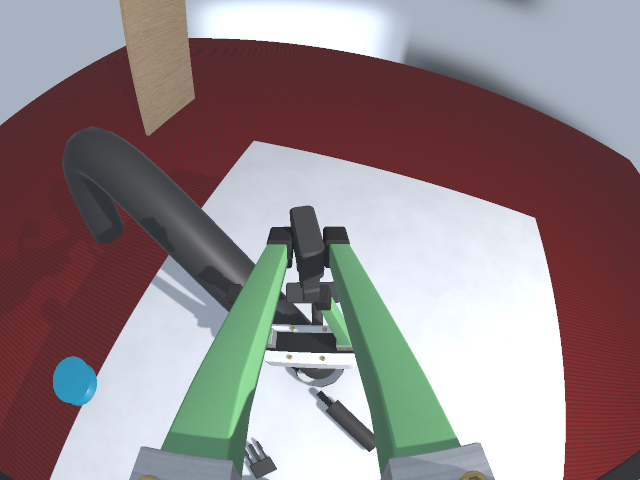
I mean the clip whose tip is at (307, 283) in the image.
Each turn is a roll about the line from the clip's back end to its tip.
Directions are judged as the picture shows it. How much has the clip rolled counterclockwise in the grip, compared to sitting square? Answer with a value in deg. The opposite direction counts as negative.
10
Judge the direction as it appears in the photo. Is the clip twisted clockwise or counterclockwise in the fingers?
counterclockwise
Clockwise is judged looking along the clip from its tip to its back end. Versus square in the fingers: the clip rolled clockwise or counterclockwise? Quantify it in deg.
10 degrees clockwise
